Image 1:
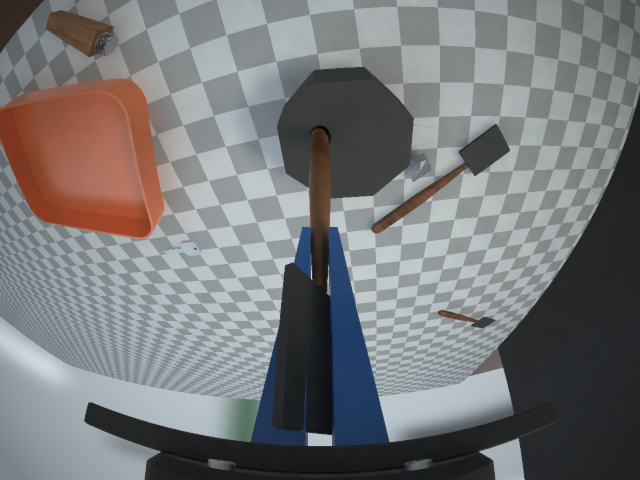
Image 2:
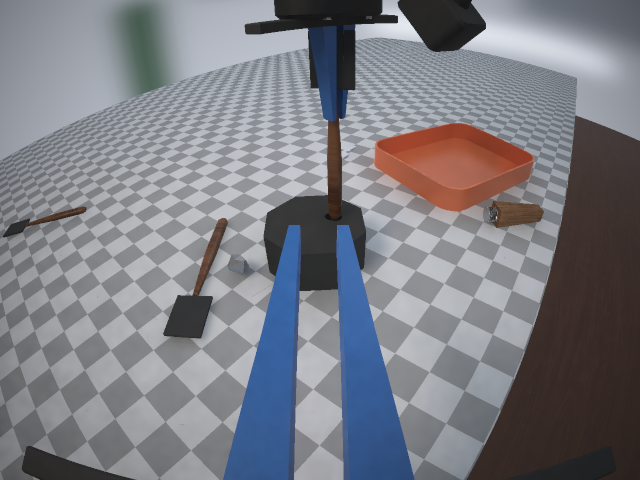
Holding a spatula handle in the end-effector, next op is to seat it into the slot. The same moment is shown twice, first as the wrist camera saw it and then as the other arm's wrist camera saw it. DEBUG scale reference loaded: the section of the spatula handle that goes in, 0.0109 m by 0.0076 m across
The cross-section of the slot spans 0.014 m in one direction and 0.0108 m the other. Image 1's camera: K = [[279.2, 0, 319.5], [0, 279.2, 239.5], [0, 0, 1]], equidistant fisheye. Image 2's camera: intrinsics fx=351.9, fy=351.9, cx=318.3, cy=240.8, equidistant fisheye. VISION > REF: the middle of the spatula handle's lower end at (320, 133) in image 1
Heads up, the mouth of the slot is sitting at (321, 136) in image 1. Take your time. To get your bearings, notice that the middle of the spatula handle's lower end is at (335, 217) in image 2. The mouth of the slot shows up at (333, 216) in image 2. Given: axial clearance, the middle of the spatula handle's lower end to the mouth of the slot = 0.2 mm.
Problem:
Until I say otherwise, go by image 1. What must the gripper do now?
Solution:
Turn the spatula handle 4 degrees clockwise, as seen from its tail end. Shift the spatula handle 1.6 mm away from the camera. Then slide it straight in.

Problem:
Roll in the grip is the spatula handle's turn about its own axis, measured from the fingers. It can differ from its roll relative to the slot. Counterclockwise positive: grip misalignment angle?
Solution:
+32°

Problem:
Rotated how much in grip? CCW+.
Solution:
+32°

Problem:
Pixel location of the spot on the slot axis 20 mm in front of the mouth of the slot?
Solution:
(321, 152)

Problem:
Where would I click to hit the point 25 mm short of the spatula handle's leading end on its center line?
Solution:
(320, 154)

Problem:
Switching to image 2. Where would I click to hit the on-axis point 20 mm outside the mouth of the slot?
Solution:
(332, 195)

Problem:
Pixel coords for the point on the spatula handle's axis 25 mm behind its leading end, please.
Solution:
(334, 190)

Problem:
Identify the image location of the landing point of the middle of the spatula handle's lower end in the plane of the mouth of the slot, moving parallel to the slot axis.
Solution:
(335, 217)

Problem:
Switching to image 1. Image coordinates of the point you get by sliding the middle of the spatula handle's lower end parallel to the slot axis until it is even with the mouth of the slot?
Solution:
(320, 133)
